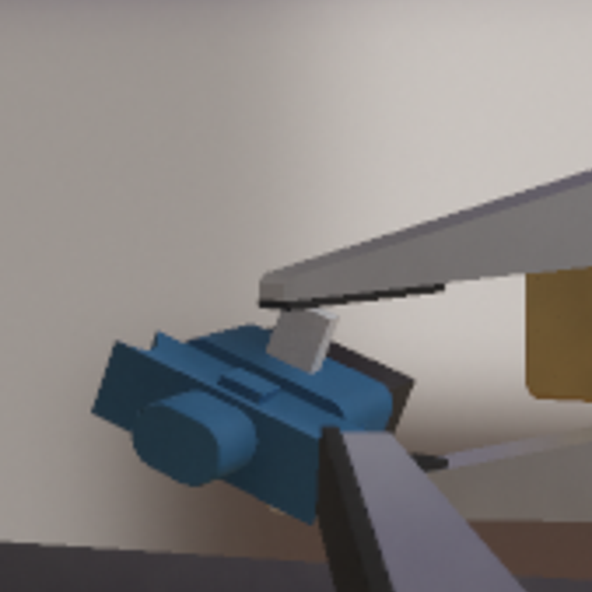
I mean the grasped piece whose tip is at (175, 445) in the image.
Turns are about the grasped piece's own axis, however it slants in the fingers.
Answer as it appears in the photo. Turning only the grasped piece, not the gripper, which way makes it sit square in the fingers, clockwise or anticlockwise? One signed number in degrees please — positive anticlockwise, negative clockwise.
+23
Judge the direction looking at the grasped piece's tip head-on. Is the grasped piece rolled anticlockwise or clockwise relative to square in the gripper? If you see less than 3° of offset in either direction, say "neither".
clockwise
